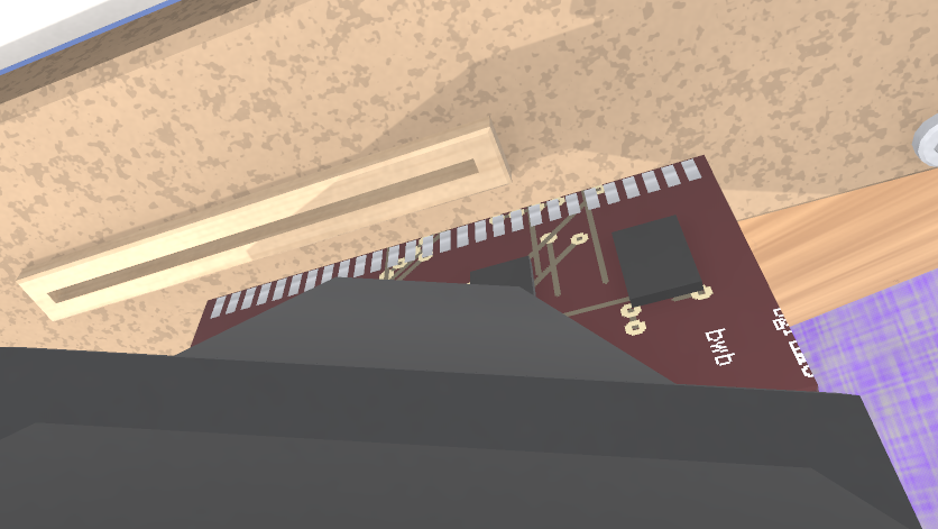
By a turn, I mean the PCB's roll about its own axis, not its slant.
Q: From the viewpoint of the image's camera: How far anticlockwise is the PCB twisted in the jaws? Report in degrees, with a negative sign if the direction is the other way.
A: 23
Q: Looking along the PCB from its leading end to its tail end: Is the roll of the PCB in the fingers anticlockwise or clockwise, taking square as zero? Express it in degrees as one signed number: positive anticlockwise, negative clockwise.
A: -23
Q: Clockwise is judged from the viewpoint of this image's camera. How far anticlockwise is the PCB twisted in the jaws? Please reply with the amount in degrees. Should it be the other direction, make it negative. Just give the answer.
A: 23
